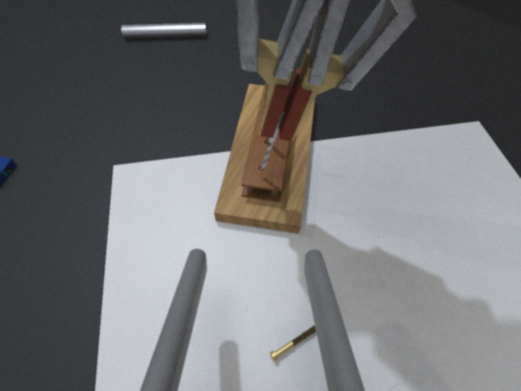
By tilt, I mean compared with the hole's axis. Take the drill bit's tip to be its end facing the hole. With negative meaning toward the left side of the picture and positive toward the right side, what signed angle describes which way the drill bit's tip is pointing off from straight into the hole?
-11°
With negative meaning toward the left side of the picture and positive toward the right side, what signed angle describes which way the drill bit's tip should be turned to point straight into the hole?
+11°
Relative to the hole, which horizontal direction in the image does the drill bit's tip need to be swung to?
Right
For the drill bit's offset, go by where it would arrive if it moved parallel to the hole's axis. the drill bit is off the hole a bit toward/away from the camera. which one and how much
toward, 6.3 mm
